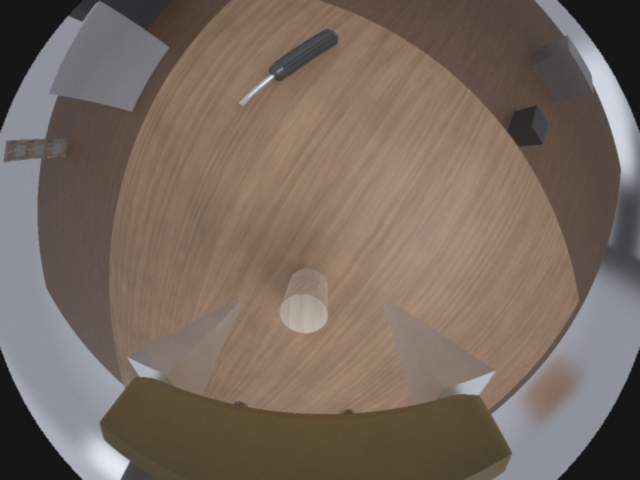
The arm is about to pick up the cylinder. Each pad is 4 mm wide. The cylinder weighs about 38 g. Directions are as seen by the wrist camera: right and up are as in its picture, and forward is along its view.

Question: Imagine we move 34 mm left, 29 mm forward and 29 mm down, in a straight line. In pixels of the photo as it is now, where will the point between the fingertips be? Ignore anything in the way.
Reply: (274, 324)

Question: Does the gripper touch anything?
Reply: No

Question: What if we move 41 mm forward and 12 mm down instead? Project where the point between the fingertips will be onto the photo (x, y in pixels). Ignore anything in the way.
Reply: (313, 304)

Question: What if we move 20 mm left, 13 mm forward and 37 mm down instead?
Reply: (288, 341)
